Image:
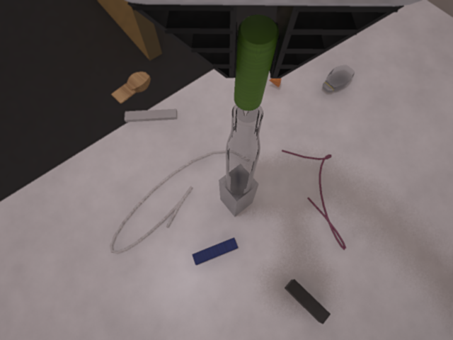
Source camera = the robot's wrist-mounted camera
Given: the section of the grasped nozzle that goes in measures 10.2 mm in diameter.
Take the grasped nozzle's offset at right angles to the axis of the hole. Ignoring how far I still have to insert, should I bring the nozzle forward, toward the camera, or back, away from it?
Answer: I should bring it back.
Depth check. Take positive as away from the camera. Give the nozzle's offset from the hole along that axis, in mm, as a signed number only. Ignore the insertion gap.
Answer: -2.2
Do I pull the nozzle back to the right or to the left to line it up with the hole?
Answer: right
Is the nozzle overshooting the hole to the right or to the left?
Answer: left
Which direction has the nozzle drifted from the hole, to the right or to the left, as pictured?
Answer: It has drifted to the left.
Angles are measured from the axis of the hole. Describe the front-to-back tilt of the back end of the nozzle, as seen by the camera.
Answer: Leaning toward the camera
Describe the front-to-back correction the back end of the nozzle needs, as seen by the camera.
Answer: Leaning away from the camera
